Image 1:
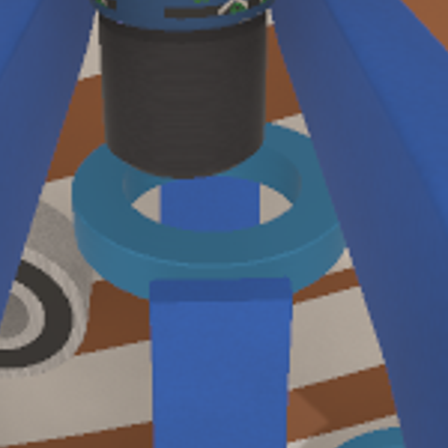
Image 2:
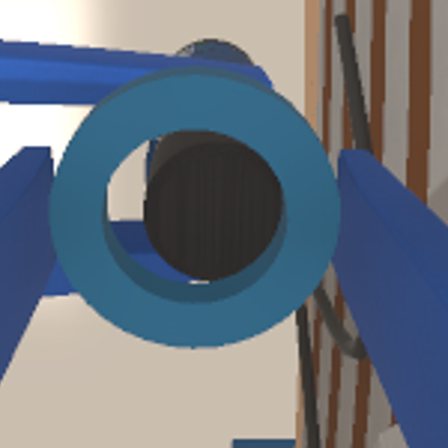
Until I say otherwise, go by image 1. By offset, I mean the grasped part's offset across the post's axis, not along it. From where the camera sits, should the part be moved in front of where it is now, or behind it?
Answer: behind
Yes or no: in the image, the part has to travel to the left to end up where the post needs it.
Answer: Yes
